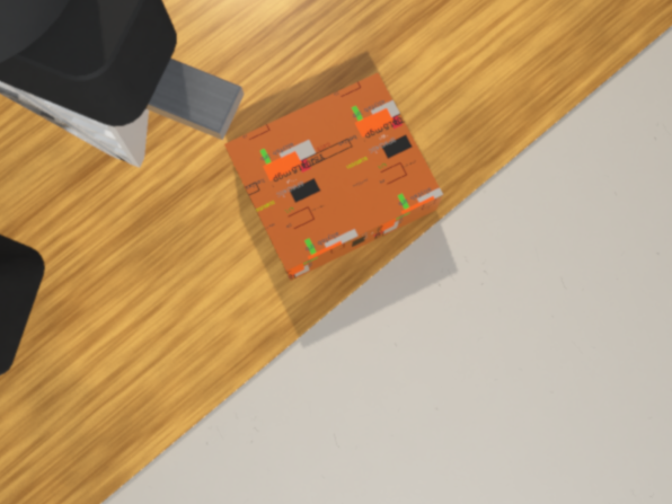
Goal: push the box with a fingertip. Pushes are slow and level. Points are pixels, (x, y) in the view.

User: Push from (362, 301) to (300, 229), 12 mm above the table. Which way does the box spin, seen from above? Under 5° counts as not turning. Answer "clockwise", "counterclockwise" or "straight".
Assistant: clockwise
